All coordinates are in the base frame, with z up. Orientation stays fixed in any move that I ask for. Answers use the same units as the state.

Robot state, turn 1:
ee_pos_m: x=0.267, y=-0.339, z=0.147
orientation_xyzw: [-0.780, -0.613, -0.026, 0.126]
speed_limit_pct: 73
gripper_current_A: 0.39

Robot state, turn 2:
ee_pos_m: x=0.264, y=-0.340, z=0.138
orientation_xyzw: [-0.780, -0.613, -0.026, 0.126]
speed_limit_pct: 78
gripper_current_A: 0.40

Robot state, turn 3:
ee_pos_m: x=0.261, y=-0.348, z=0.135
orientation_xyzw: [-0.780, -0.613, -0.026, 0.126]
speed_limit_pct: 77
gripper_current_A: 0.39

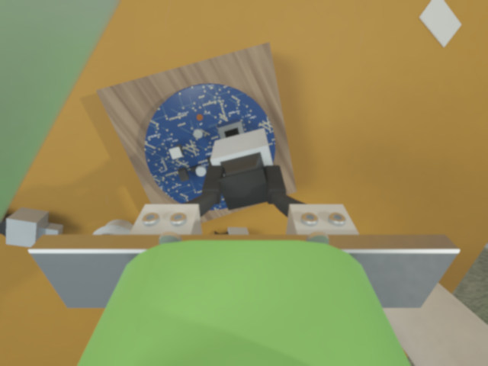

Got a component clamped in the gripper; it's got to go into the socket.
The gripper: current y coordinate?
-0.348

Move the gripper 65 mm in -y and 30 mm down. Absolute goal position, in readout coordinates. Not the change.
x=0.261, y=-0.413, z=0.105

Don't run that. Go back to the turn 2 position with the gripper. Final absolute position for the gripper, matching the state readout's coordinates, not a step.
x=0.264, y=-0.340, z=0.138

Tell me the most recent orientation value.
[-0.780, -0.613, -0.026, 0.126]
